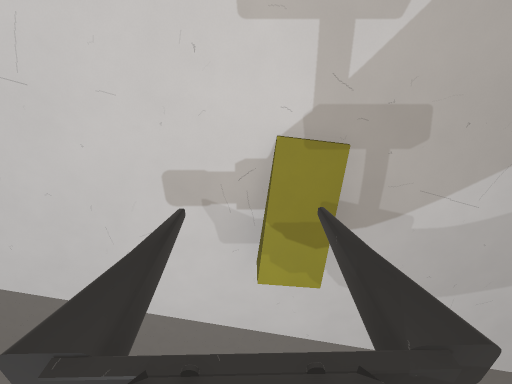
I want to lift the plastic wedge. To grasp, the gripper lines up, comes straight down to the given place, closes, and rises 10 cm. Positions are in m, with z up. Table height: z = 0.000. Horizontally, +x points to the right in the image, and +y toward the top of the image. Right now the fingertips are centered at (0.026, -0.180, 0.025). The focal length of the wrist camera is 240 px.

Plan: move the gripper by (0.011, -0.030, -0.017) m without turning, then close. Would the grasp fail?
Yes.

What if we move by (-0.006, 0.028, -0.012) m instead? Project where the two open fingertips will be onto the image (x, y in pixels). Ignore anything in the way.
(174, 167) and (308, 166)
